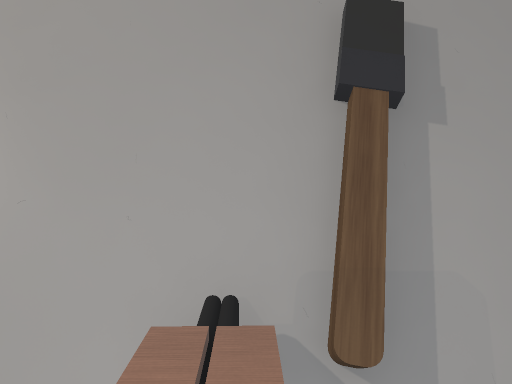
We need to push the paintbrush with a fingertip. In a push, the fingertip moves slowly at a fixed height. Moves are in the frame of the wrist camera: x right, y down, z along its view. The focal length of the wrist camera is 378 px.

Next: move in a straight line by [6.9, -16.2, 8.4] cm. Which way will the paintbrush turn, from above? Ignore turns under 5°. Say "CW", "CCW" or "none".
none

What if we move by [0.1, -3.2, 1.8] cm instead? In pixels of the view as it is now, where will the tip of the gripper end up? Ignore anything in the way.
[227, 232]
